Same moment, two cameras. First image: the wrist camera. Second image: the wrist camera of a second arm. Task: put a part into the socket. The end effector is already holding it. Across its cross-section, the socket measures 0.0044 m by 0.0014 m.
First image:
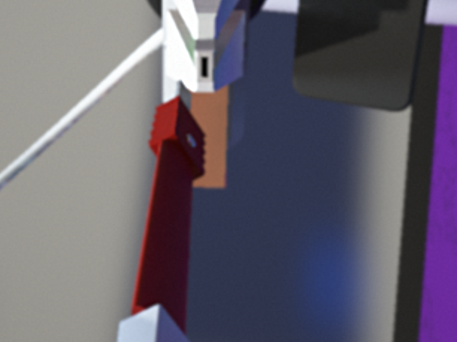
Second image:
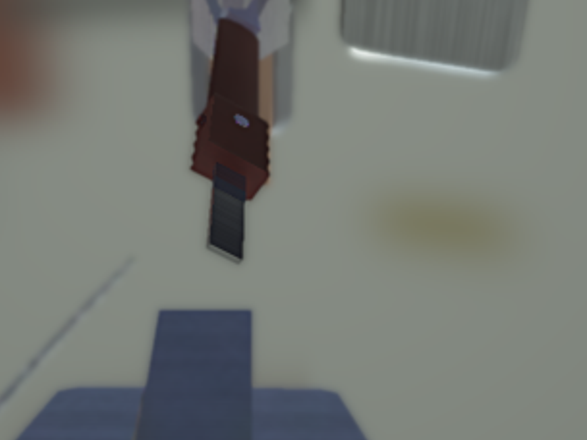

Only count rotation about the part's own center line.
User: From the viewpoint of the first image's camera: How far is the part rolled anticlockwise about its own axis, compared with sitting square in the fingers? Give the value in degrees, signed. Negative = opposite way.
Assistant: 32
